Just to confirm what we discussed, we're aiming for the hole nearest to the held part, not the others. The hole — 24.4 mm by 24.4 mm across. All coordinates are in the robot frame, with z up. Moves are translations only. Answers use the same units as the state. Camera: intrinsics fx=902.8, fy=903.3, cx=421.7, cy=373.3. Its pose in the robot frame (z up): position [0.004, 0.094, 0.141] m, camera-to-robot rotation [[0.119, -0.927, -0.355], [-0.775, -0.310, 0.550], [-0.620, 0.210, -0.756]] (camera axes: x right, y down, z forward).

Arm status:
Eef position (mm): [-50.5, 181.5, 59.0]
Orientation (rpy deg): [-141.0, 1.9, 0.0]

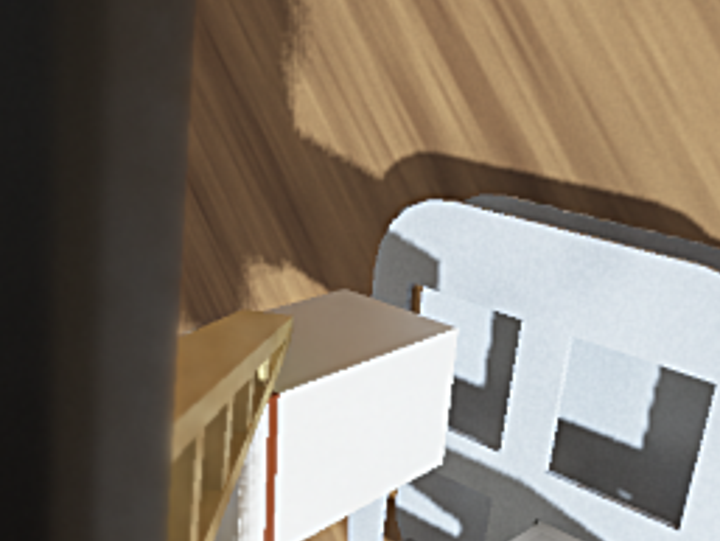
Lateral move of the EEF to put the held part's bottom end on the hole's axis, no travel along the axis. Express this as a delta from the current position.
[-1.8, -0.6, 0.0]
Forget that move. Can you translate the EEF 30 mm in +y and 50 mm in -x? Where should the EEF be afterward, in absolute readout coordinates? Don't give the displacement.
[-100.5, 211.5, 59.0]
